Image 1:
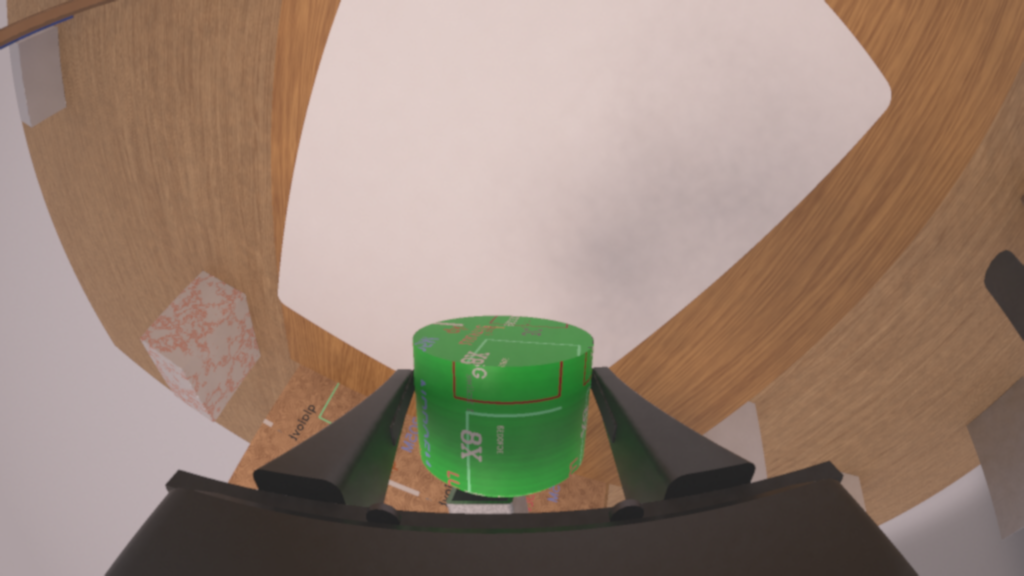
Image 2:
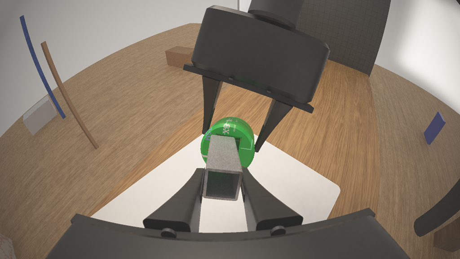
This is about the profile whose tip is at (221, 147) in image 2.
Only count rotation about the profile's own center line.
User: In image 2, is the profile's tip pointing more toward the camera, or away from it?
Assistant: Away
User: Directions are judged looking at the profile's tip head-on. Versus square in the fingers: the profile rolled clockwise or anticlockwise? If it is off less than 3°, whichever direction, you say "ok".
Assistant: Anticlockwise
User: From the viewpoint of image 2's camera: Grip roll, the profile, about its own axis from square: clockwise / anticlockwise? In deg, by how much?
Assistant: Clockwise, 8°
